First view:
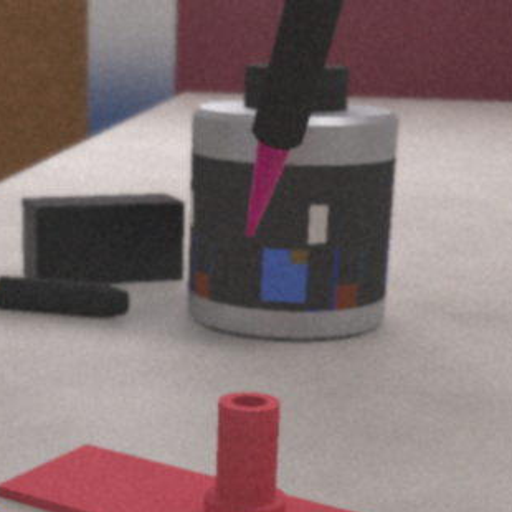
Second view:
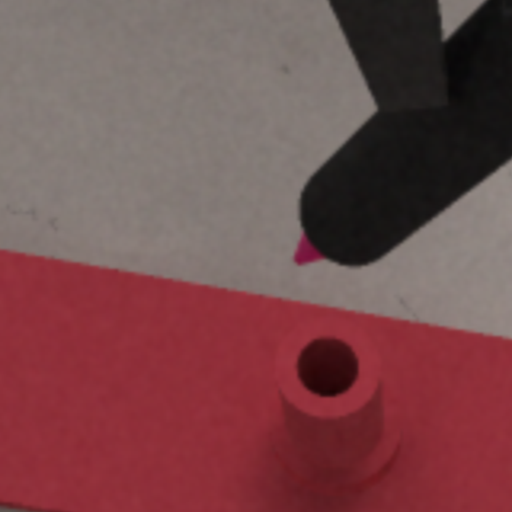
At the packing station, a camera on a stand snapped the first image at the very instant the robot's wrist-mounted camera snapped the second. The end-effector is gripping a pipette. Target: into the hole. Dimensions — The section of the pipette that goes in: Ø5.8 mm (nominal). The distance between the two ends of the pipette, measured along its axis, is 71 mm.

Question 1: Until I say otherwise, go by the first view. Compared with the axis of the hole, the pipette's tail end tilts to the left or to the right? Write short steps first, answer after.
Lower end at [249, 235]
30 mm back along its center line: [296, 65]
If it were straight, that would be at [256, 51]
The difference has a component of 39.7 px to the right
At about 6.3 px/mm, that's 39.7 / 6.3 = 6.3 mm
Its tail end leans asin(6.3 / 30) = 12° that way, so its lower end points to the left
Answer: right
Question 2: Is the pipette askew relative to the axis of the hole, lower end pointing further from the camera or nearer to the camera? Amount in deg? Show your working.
If it were straight, the pipette would be seen about 80° from end-on
It's seen about 66° from end-on
Its tail end leans 80 - 66 = 14° nearer to the camera, so its lower end points further from the camera
Answer: further, 14°
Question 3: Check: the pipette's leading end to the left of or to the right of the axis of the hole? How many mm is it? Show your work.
Lower end at [249, 235], hole at [249, 401]
Gap along the axis ≈ 29.6 mm
Pushed straight in, it lands at [242, 400]
Its miss has a component of 6.5 px to the left
Scale that way ≈ 5.66 px/mm
Offset = 6.5 / 5.66 = 1.1 mm
Answer: left, 1.1 mm
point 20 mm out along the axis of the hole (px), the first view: [254, 290]
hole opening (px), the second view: [327, 367]
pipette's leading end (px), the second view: [299, 258]
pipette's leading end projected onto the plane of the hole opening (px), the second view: [316, 368]
